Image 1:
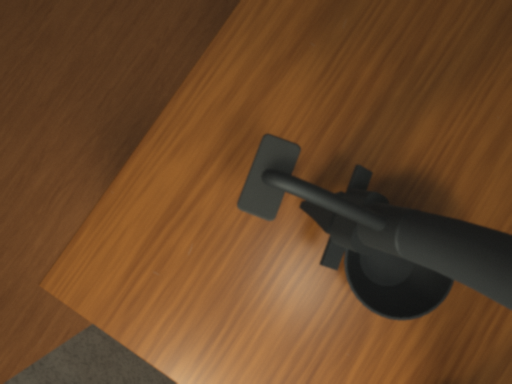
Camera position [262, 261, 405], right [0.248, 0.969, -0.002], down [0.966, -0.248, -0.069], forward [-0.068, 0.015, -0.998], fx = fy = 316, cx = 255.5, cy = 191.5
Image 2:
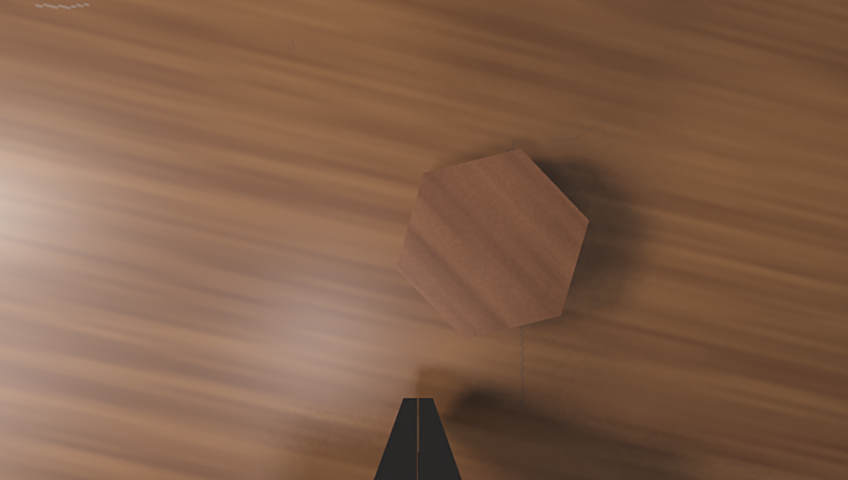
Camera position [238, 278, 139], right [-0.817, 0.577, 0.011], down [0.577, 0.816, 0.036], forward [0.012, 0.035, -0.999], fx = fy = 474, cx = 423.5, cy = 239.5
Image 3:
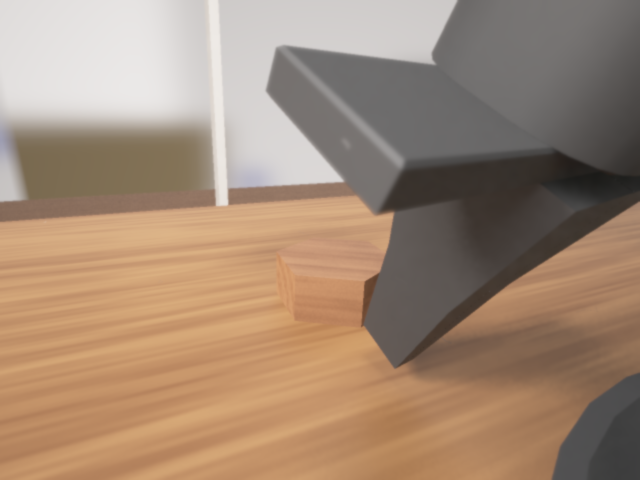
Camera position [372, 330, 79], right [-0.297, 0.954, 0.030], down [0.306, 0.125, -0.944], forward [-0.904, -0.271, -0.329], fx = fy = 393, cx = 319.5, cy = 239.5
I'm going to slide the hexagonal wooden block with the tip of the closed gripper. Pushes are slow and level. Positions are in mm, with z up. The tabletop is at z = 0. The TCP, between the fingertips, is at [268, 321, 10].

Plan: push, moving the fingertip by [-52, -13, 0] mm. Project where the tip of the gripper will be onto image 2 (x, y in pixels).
[546, 268]

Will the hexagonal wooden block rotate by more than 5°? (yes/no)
yes

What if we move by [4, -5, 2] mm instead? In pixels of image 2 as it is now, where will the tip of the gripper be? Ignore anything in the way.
[394, 411]

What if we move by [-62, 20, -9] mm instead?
[630, 336]
